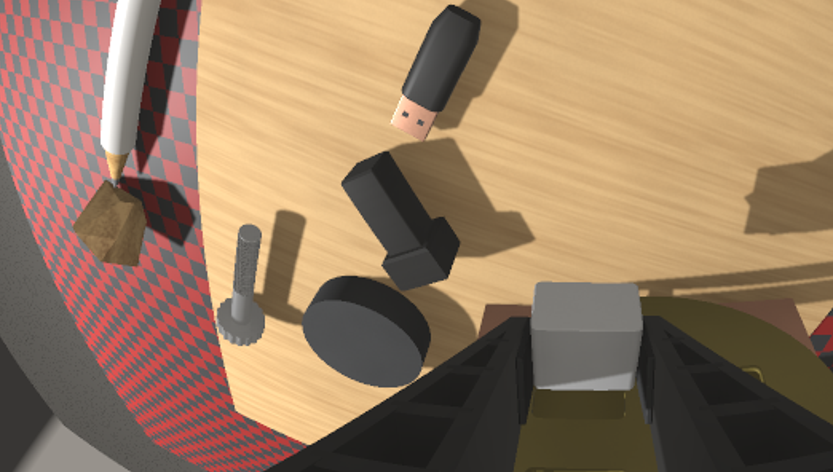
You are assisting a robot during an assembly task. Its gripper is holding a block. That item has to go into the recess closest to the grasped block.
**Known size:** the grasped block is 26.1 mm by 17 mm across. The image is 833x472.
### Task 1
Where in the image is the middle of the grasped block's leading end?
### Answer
[584, 366]
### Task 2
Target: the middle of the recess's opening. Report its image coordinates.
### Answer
[579, 395]
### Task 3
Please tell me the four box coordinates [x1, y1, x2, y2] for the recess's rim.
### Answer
[530, 371, 626, 419]
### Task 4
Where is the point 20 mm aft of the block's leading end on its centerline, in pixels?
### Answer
[586, 316]
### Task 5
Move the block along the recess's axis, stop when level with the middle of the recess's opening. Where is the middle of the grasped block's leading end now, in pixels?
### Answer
[584, 401]
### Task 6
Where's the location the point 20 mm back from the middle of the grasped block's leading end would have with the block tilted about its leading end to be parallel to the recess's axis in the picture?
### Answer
[583, 316]
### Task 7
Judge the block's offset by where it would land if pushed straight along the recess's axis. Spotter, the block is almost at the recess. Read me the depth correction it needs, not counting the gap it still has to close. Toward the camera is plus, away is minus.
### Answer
-2 mm
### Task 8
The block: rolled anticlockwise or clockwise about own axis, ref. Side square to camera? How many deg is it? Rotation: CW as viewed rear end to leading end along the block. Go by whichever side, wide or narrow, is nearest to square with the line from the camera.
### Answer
Anticlockwise, 2.1 deg
